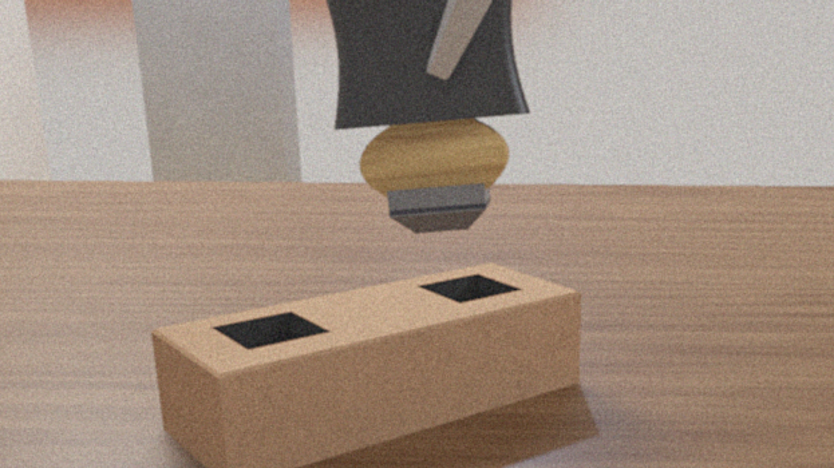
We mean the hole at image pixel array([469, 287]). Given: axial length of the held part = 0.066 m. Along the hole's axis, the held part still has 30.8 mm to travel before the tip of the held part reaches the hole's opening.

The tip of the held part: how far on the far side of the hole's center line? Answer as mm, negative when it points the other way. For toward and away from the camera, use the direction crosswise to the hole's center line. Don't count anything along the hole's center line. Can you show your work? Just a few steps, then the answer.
Bottom at [444, 228], hole at [469, 287]
Gap along the axis ≈ 30.8 mm
Pushed straight in, it lands at [446, 340]
Its miss has a component of 51.7 px toward the camera
Scale that way ≈ 1.01 px/mm
Offset = 51.7 / 1.01 = 51.2 mm
So: -51.2
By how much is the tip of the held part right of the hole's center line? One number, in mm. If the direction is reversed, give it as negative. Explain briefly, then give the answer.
Bottom at [444, 228], hole at [469, 287]
Gap along the axis ≈ 30.8 mm
Pushed straight in, it lands at [446, 340]
Its miss has a component of 23.3 px left
Scale that way ≈ 3.39 px/mm
Offset = 23.3 / 3.39 = 6.9 mm
So: -6.9
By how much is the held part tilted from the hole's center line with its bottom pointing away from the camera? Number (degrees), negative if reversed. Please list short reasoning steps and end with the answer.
If it were straight, the held part would be seen about 77° from end-on
It's seen about 84° from end-on
Its top leans 84 - 77 = 7° away from the camera, so its bottom points toward the camera
So: -7
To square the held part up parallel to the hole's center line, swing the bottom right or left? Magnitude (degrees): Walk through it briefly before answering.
Bottom at [444, 228]
50 mm back along its center line: [424, 29]
If it were straight, that would be at [439, 28]
The difference has a component of 15.6 px left
At about 4.05 px/mm, that's 15.6 / 4.05 = 3.9 mm
Its top leans asin(3.9 / 50) = 4° that way, so its bottom points right
So: 4 degrees left
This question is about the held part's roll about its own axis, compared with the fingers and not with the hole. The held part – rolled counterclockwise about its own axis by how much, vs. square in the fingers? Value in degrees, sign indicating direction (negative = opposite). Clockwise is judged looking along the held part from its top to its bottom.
-15
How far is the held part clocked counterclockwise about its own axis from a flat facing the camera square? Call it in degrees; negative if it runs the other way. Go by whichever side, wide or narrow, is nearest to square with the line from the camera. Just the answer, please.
-6
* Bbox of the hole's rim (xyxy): [415, 273, 524, 303]
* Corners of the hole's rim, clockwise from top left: [415, 286], [477, 273], [524, 289], [460, 303]
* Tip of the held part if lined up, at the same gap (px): [467, 192]
